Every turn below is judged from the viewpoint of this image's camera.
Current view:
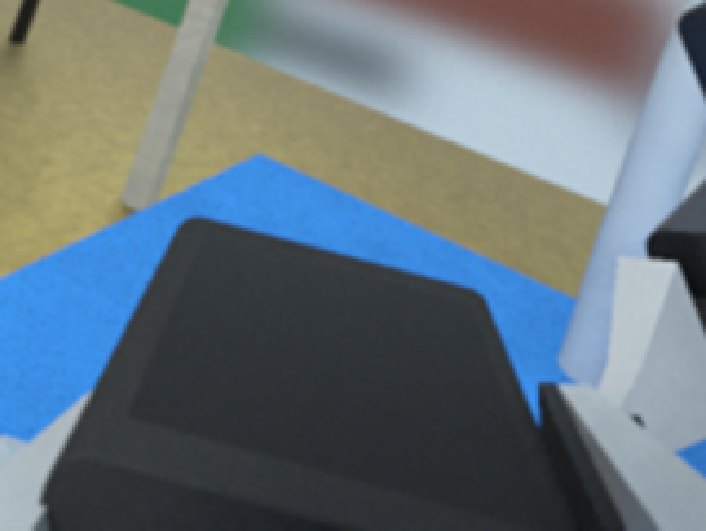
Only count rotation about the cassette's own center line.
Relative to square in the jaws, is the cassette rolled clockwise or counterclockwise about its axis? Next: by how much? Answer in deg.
clockwise, 15°
